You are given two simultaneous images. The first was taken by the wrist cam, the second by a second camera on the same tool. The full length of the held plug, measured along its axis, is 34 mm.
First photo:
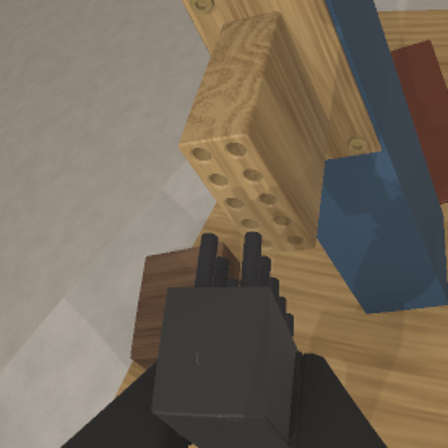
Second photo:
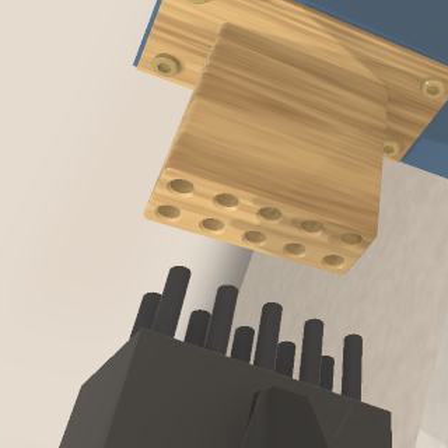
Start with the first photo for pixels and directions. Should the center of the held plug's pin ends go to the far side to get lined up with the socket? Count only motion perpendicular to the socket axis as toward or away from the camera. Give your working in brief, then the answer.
The first photo: leading end at (251, 281), socket at (251, 202)
The second photo: leading end at (258, 319), socket at (262, 227)
Let g be the gap along the axis, d the offset away from the first photo's camera, and s the offset to the right in the first photo
s ≈ 3.0 mm
In the first photo it looks 15.4 mm out along the axis: 0.81 g + 0.58 d - 0.01 s = 15.4
In the second photo it looks 2.7 mm across the axis (right is positive): 0.73 d + 0.68 s = 2.7
Solving: g = 18.4 mm, d = 0.9 mm
So: no
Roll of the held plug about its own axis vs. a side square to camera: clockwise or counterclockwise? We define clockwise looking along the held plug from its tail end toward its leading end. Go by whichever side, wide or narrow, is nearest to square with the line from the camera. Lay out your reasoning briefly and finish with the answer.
Across its leading end, its midline runs from (224, 281) to (278, 280)
Square to the camera, that would run from (224, 278) to (279, 284)
So it's rolled about 15° counterclockwise
So: counterclockwise
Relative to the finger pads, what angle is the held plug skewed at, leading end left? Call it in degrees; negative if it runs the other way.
5
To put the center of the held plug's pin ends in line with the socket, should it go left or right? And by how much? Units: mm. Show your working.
Leading end at (251, 281), socket at (251, 202)
Gap along the axis ≈ 18.3 mm
Pushed straight in, it lands at (264, 208)
Its miss has a component of 14.0 px right
Scale that way ≈ 4.65 px/mm
Offset = 14.0 / 4.65 = 3.0 mm
So: 3.0 mm left
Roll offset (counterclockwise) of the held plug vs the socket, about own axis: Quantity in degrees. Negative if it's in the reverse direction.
-12
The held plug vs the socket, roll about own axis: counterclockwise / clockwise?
clockwise
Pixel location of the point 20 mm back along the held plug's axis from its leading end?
(246, 375)
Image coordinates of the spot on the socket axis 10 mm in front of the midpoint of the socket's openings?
(243, 241)
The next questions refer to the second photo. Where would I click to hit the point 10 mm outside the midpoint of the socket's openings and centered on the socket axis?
(250, 276)
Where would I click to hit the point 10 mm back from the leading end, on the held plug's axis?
(248, 381)
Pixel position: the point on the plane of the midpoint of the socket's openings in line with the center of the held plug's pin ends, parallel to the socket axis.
(278, 225)
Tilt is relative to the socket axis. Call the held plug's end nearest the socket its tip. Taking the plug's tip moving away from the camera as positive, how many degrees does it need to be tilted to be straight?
-4°
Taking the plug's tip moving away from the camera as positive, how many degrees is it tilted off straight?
4°
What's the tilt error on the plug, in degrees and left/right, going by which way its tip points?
2° left
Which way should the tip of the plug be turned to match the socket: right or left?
Right
